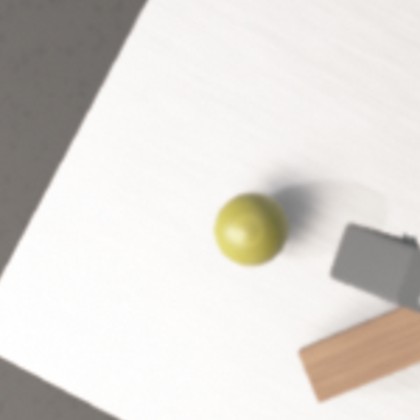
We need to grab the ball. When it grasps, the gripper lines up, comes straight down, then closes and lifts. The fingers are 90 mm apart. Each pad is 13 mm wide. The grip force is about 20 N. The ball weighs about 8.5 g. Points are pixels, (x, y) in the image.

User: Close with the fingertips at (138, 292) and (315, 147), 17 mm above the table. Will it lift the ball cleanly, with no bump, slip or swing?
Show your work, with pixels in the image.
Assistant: Way in: clear.
The fingers overlap it by 13 mm from their tips.
Width at the pads: 28 mm
Once gripped, the pads press on it about 15° from head-on.
Weight: about 8.5 g
Center of mass: (251, 229), 8 mm horizontally from the middle of where it's gripped
The pads can hold that.
Answer: Yes.
